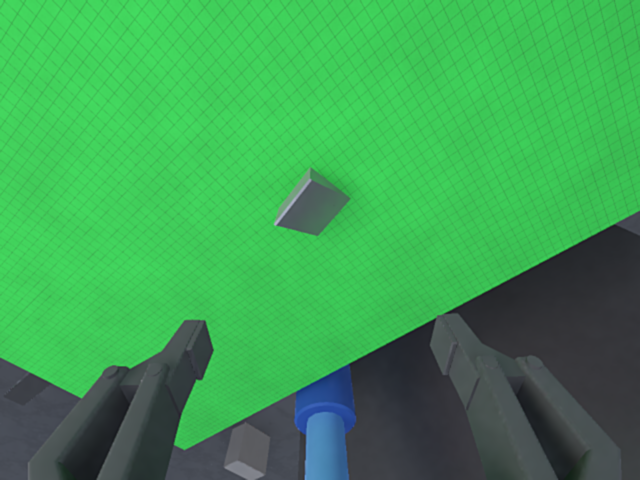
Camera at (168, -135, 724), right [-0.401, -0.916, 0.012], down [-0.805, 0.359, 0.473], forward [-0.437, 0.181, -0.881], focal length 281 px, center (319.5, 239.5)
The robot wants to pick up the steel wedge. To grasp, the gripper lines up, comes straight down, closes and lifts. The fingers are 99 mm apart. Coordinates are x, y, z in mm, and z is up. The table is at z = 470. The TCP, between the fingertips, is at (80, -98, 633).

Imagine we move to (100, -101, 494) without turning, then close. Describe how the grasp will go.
It slips out of the fingers as they lift.

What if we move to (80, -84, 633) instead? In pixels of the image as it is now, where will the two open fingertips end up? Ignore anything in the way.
(183, 344) and (401, 339)

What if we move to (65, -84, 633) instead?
(202, 364) and (410, 360)
